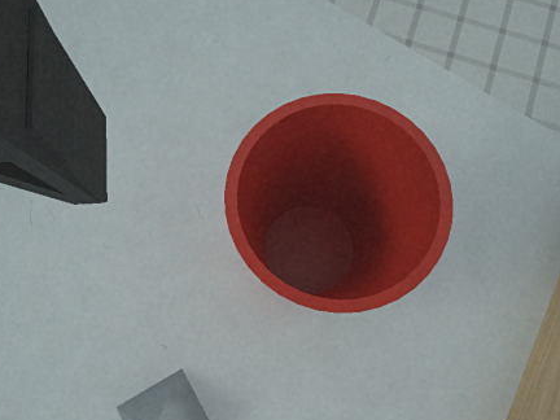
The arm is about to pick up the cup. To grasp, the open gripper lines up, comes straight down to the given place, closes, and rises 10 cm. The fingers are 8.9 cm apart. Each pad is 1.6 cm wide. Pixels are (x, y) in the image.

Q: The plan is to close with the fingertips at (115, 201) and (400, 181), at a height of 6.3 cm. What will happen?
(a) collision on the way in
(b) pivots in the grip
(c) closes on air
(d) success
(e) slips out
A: a
